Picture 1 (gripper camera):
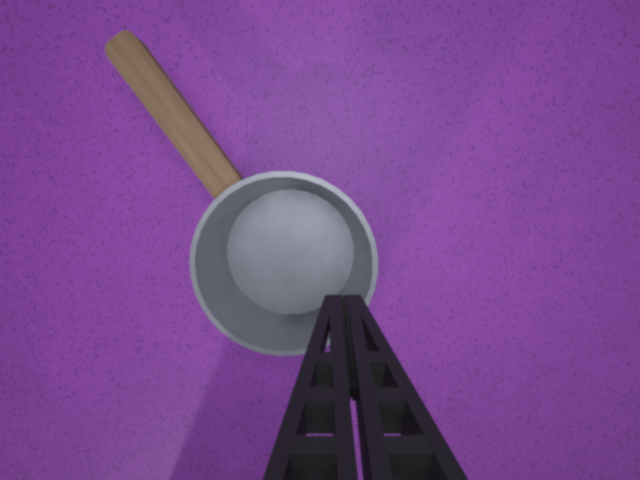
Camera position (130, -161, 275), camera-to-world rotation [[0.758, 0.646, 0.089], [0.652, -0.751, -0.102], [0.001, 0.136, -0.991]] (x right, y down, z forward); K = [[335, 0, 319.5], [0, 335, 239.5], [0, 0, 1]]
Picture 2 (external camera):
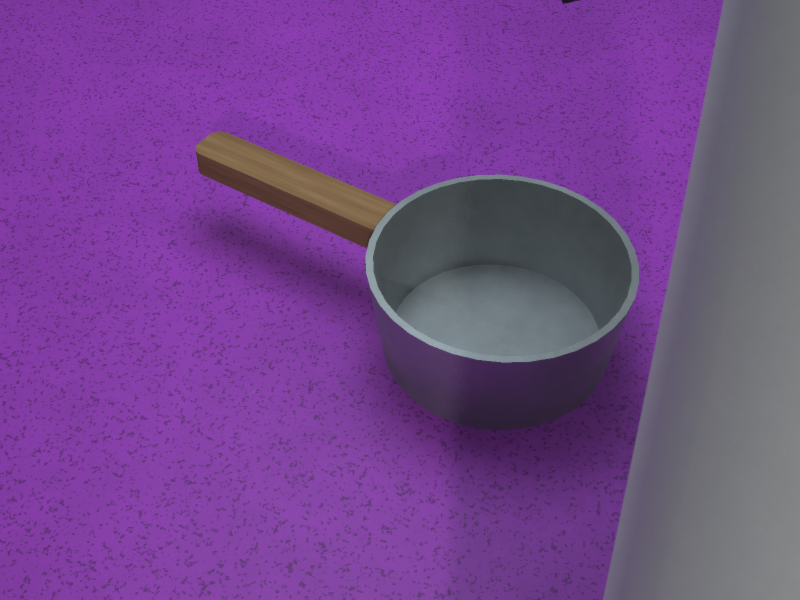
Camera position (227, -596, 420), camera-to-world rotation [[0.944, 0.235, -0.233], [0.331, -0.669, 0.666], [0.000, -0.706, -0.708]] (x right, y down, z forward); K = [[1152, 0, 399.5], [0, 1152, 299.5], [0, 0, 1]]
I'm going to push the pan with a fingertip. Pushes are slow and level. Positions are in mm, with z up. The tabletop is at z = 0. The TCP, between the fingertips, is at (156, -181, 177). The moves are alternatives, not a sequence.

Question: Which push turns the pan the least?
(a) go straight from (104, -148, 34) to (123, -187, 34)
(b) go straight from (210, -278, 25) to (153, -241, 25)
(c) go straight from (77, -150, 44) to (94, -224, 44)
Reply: (a)
